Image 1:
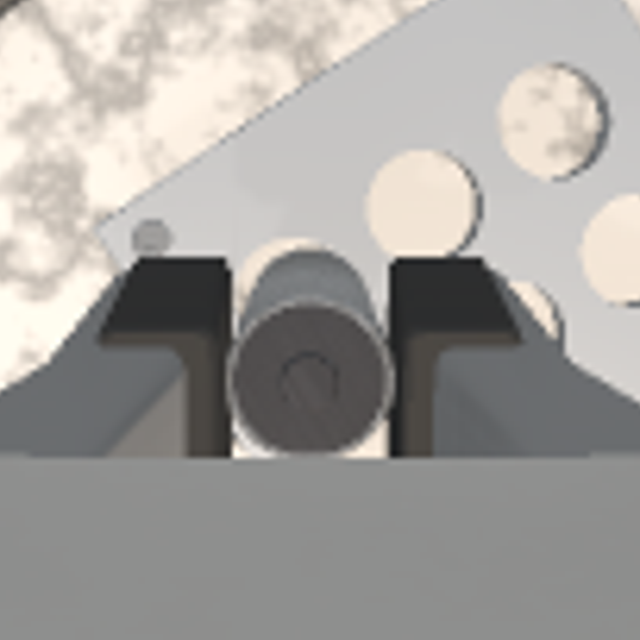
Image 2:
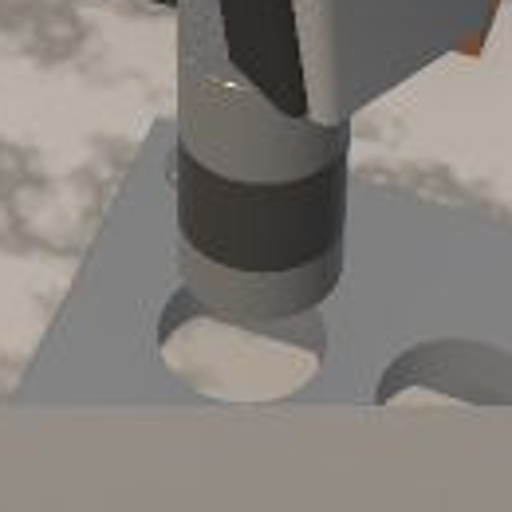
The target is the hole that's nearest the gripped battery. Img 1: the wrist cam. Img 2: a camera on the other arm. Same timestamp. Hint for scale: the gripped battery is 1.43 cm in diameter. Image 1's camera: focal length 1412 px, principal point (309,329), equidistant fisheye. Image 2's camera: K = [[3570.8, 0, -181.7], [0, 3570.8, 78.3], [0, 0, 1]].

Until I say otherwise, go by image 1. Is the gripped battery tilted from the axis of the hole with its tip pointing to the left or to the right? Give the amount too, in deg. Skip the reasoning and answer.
right, 4°

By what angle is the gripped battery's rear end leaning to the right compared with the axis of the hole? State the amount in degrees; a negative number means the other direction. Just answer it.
-4

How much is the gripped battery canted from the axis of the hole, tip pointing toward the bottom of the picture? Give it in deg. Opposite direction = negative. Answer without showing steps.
0
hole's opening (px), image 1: (293,296)
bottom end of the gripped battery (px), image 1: (309,306)
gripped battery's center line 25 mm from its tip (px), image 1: (309,337)
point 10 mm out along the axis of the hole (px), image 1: (297,306)
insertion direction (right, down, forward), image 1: [-0.07, -0.14, 0.99]
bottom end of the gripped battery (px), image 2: (259,260)
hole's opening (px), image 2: (242,334)
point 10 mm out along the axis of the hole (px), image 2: (248,264)
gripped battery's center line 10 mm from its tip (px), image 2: (261,181)
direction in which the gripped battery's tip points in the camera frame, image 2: [0.07, 0.70, 0.71]
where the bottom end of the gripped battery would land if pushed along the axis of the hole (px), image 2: (251,343)
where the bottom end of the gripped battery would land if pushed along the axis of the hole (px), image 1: (303,295)

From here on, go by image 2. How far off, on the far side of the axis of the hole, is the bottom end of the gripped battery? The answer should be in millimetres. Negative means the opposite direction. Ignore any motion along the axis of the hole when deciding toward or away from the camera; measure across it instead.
-0.9

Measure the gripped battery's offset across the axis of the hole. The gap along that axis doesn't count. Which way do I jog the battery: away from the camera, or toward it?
away
